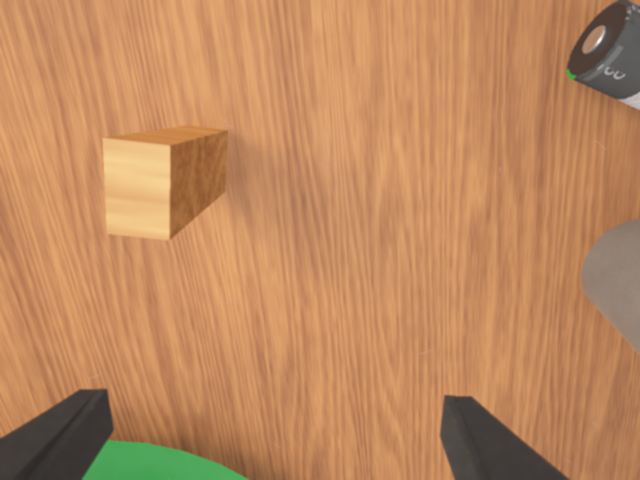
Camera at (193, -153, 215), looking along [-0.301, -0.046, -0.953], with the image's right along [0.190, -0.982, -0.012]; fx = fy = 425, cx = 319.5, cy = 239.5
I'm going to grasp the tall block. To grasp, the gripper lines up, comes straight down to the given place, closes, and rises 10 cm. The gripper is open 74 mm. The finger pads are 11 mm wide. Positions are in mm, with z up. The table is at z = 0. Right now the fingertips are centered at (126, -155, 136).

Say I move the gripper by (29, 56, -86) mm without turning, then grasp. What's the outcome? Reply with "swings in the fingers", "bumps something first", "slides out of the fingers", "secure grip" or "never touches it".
secure grip

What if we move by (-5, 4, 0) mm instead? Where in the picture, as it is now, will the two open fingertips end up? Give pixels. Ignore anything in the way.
(93, 424) and (418, 430)

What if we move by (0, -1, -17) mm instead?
(147, 365) and (429, 370)
